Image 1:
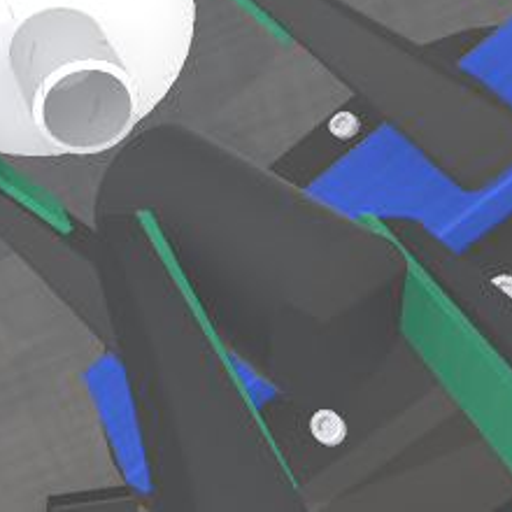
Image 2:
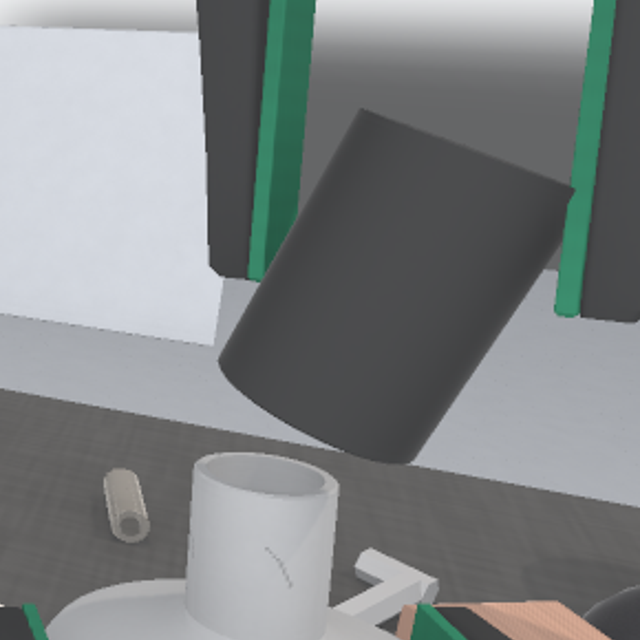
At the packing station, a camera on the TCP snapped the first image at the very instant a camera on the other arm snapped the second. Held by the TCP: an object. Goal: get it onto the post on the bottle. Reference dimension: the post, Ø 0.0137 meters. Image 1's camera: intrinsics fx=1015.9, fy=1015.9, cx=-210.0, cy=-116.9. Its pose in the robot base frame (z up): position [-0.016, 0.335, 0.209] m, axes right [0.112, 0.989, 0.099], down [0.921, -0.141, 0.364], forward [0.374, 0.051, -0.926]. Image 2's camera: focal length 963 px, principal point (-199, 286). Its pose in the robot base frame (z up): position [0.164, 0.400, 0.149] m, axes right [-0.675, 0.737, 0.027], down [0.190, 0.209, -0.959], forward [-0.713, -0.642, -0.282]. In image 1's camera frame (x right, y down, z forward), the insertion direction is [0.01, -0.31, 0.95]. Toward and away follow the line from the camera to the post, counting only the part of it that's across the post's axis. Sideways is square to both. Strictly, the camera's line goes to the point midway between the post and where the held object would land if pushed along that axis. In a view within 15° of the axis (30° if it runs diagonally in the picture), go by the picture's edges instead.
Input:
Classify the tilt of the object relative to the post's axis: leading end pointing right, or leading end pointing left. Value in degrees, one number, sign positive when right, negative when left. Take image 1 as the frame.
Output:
-22
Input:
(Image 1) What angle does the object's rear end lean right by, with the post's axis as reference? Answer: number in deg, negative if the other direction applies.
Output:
22
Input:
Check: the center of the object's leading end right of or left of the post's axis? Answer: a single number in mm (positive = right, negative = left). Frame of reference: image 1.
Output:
2.5
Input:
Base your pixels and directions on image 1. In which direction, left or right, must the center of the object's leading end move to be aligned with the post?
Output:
Left
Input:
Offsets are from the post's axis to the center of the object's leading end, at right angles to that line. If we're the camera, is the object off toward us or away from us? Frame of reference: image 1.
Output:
away from us
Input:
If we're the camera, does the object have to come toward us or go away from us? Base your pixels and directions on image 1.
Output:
toward us
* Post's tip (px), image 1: (86, 108)
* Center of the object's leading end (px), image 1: (155, 194)
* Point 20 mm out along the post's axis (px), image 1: (135, 203)
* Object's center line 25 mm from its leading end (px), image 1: (331, 314)
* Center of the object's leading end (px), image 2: (311, 406)
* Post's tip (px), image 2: (264, 472)
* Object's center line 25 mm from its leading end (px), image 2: (462, 162)
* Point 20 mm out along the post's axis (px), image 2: (279, 284)
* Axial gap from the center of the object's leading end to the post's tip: 9.7 mm
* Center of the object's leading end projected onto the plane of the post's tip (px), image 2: (303, 504)
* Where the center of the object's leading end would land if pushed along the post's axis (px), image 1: (131, 149)
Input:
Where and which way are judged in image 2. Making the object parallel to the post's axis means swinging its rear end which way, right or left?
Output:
Left
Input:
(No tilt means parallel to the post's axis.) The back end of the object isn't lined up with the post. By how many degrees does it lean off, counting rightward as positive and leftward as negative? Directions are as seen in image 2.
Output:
+23°
